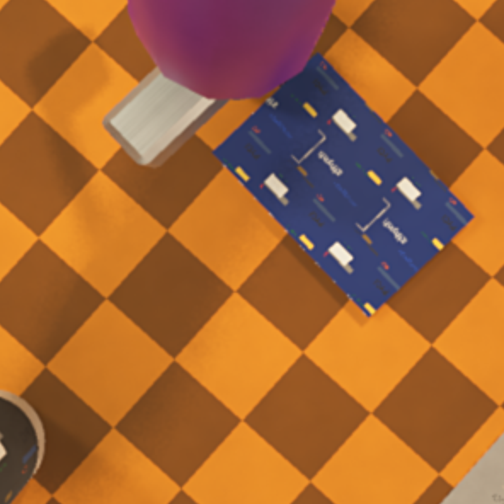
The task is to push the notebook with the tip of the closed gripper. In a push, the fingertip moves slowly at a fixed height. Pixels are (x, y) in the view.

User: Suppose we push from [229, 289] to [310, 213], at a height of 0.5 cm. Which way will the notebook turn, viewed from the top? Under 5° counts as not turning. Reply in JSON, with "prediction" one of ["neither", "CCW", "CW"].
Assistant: {"prediction": "neither"}
